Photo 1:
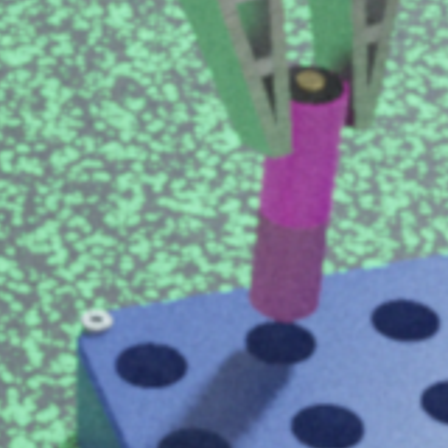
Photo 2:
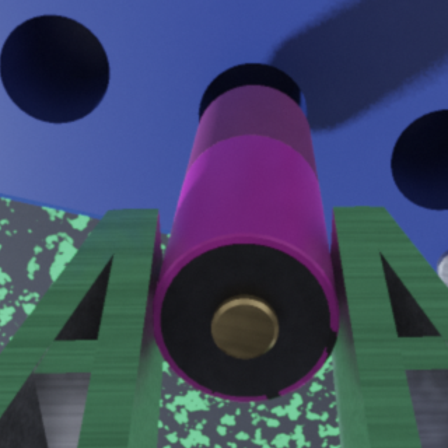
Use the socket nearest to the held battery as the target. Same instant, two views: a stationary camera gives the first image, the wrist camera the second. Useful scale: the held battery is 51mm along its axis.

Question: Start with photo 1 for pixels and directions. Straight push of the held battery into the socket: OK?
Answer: Not yet. Tilt the held battery's tail end 2° to the left, pivoting on its leading end. Then slide it straight in.
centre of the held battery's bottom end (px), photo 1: (283, 300)
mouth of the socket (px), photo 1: (280, 342)
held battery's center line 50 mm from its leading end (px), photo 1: (310, 84)
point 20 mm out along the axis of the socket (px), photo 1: (286, 262)
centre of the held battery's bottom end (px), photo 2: (253, 141)
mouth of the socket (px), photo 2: (252, 116)
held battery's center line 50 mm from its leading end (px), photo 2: (245, 323)
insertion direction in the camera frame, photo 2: [0.01, -0.39, 0.92]
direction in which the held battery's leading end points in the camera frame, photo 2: [0.03, -0.35, 0.94]
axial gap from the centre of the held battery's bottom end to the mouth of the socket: 10.7 mm
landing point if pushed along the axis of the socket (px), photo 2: (252, 116)
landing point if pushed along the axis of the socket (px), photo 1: (280, 342)
